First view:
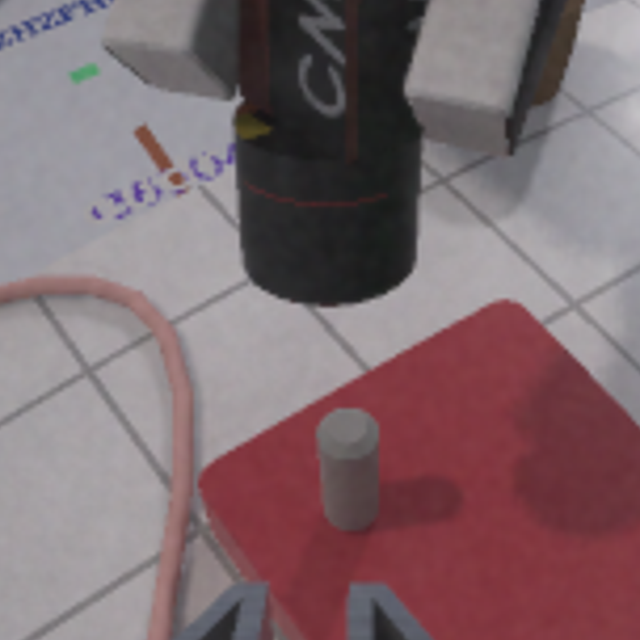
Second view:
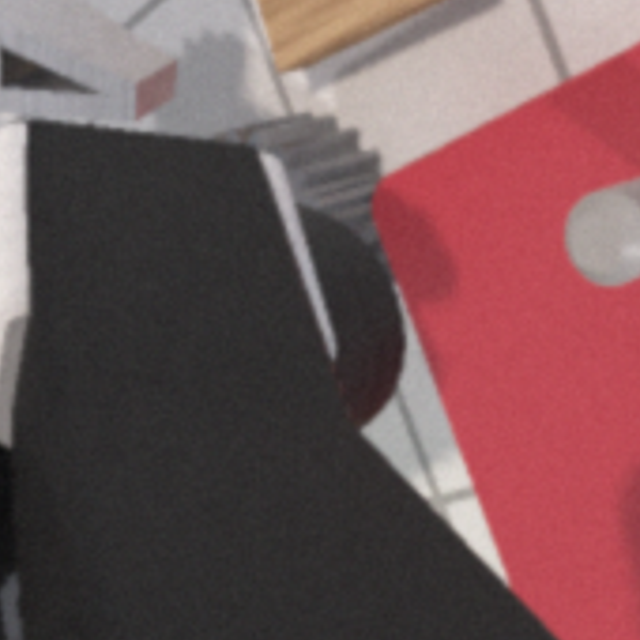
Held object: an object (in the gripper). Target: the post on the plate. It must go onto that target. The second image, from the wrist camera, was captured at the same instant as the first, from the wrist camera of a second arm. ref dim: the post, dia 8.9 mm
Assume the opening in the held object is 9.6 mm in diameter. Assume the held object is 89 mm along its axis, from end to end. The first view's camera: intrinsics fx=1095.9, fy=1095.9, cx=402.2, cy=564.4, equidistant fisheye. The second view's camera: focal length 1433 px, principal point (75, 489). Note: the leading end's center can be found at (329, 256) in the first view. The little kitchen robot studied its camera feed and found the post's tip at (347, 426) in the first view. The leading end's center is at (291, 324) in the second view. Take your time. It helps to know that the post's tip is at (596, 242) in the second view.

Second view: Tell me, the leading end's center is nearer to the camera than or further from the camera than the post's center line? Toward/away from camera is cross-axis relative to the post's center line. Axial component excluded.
Further
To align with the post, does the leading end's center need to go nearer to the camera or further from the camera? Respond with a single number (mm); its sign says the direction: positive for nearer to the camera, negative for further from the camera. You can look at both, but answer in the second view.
1
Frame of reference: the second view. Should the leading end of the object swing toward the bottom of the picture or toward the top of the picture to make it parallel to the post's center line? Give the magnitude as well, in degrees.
Down, 8°
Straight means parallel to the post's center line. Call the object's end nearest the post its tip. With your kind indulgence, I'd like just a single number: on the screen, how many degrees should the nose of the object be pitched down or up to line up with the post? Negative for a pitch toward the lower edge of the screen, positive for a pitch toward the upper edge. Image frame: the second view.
-8°
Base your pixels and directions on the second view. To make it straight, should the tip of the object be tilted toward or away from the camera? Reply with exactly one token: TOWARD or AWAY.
TOWARD
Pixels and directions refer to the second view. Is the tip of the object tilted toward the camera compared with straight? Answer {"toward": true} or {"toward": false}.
{"toward": false}
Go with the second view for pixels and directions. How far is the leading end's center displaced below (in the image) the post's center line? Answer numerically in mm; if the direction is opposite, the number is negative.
-2
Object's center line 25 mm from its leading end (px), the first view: (327, 53)
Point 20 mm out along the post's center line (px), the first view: (343, 341)
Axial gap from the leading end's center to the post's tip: 38 mm
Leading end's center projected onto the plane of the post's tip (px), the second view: (580, 225)
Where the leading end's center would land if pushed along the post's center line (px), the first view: (339, 438)
